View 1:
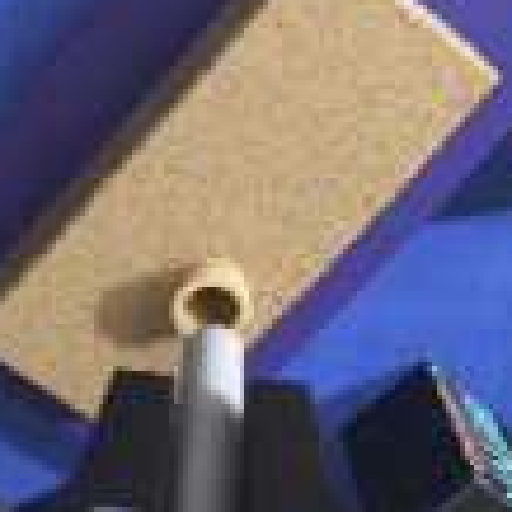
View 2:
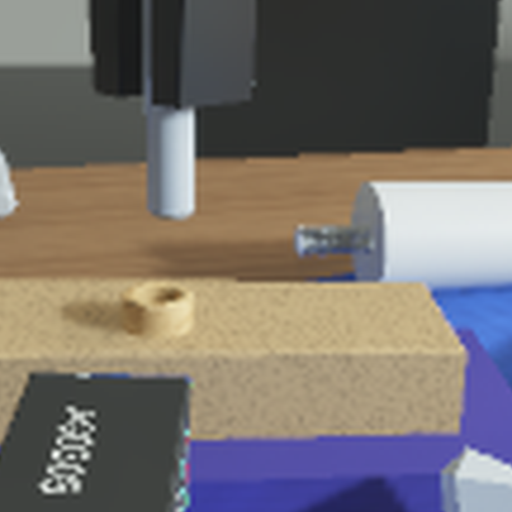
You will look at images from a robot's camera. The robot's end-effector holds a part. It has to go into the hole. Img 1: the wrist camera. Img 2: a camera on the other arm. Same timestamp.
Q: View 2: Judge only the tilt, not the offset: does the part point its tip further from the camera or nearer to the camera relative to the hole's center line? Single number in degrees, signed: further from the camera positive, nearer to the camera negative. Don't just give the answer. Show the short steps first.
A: If it were straight, the part would be seen about 73° from end-on
It's seen about 77° from end-on
Its back end leans 77 - 73 = 4° further from the camera, so its tip points nearer to the camera
=> -4
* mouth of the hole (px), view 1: x=210, y=311
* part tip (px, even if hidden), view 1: x=213, y=345
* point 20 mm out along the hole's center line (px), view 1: x=216, y=375
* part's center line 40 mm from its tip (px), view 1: x=202, y=505
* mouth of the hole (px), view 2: x=157, y=293
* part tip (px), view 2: x=171, y=216
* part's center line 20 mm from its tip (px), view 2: x=169, y=117
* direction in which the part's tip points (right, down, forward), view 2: [-0.04, 0.98, 0.21]
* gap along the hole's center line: 15.6 mm
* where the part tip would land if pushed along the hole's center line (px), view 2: x=168, y=290
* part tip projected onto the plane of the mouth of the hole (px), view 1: x=208, y=296
